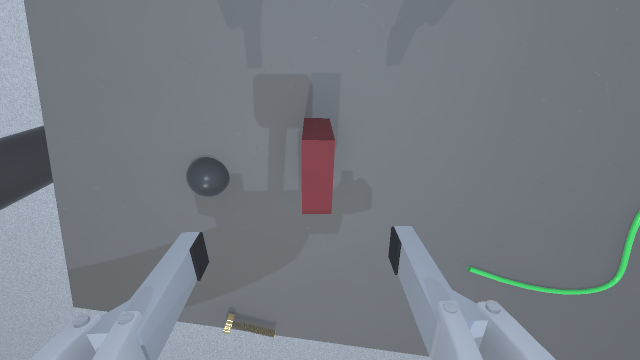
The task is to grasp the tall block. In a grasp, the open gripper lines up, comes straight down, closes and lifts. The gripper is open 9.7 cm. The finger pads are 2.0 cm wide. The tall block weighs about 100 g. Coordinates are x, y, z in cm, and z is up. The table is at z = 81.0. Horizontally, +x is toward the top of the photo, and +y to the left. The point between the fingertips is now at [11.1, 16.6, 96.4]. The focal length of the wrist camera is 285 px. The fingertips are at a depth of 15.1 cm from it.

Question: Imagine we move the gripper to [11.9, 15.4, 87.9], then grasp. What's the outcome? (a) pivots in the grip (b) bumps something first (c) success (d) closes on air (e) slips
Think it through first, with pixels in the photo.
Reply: Open fingertips: [257, 169] and [379, 166]
Their height above the table: 6.9 cm
Way in: clear.
The fingers overlap it by 0.4 cm from their tips.
Width at the pads: 2.5 cm
Once gripped, the pads press on it head-on.
Weight: about 100 g
Center of mass: [316, 162], 0.8 cm horizontally from the middle of where it's gripped
The pads can hold that.
Answer: c

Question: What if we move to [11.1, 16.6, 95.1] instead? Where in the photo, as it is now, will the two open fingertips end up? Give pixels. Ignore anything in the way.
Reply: [213, 232] and [384, 227]

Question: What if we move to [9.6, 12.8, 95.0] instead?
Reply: [282, 251] and [443, 246]

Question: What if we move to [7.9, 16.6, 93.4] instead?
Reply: [229, 257] and [373, 252]

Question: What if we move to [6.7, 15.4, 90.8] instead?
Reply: [256, 246] and [381, 242]
